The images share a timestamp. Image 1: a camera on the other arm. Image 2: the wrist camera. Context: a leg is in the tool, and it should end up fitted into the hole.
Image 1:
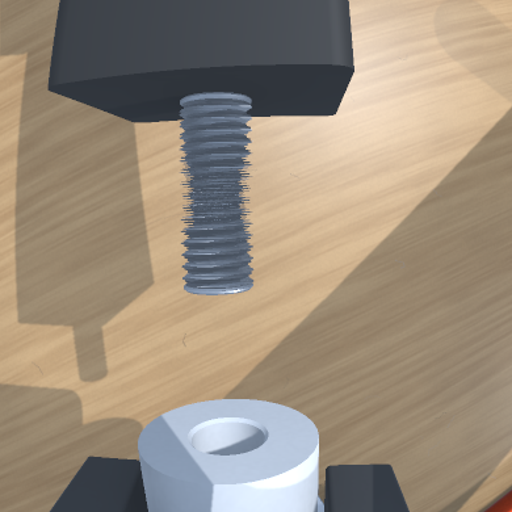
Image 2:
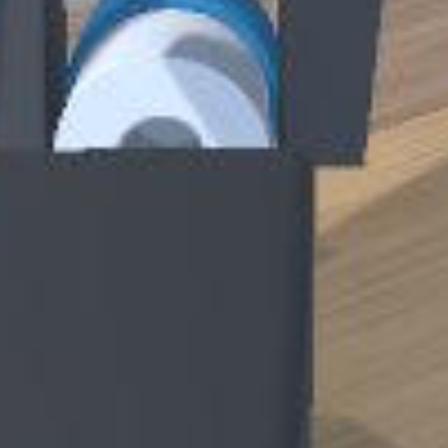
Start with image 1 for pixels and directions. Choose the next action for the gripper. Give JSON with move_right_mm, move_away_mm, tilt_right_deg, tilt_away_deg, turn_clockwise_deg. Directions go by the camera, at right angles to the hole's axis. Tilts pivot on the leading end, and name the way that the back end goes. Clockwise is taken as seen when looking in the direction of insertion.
{"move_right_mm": 0.2, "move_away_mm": -0.3, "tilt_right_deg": 0, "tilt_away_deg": 0, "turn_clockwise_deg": 0}
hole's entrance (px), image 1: [227, 435]
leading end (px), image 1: [218, 288]
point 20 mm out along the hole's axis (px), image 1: [219, 269]
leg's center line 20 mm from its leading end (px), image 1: [215, 105]
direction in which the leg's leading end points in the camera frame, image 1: [0.00, 0.97, 0.24]
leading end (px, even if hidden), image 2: [154, 225]
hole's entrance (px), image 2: [161, 162]
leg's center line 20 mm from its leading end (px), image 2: [141, 310]
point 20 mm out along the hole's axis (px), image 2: [150, 230]
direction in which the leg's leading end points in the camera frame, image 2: [0.01, -0.36, 0.93]
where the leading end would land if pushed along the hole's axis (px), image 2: [164, 165]
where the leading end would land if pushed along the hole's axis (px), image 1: [226, 433]
